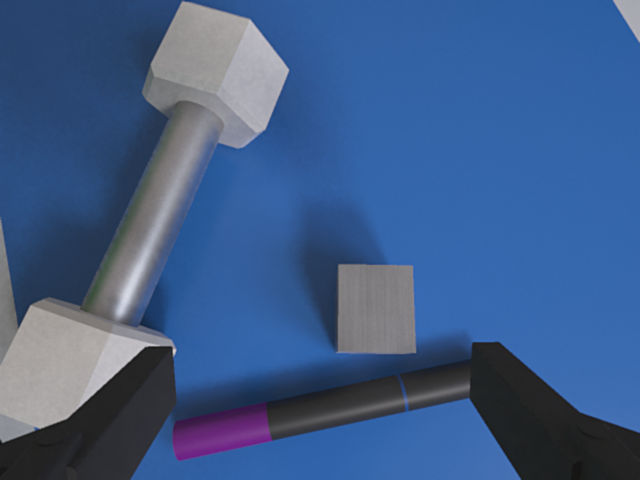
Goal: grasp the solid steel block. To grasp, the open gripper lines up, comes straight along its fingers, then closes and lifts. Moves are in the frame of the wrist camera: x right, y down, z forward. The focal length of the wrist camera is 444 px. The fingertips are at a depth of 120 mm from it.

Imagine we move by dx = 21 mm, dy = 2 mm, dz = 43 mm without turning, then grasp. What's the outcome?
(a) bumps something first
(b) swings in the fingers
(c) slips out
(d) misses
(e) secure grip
d

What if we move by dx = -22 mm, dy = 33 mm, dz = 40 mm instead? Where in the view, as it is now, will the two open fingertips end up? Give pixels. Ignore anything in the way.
(149, 432) and (370, 429)

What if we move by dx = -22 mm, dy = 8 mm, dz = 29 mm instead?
(138, 371) and (376, 368)

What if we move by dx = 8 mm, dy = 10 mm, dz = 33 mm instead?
(230, 375) and (462, 372)

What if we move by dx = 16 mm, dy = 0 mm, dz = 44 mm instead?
(257, 339) and (474, 336)

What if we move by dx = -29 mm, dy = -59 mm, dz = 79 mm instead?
(167, 189) and (345, 187)

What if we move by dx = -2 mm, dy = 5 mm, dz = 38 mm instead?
(205, 357) and (429, 354)

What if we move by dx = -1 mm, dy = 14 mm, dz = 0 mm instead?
(171, 426) and (466, 423)

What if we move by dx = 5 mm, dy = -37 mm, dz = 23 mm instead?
(213, 238) and (460, 234)
